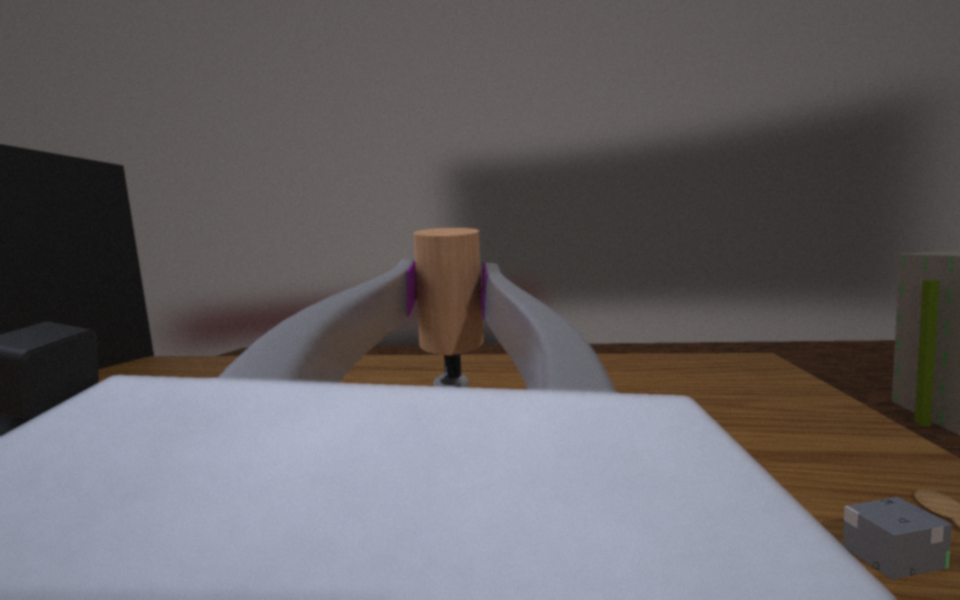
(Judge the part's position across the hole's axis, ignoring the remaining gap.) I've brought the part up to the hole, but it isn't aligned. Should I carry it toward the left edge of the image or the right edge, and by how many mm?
The left edge, 1.1 mm
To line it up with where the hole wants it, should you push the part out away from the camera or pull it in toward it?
Push out
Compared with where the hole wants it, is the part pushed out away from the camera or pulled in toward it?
Pulled in
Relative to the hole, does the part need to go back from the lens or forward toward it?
Back from the lens, 3.0 mm.
